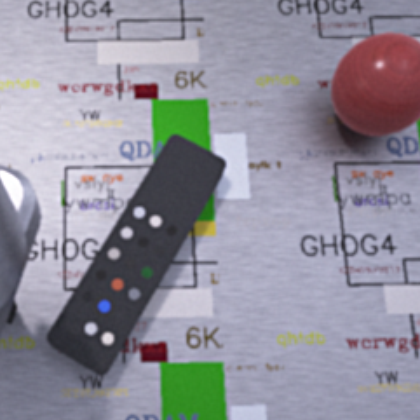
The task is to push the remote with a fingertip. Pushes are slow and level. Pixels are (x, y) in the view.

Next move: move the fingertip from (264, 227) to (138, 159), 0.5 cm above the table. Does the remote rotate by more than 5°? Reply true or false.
true
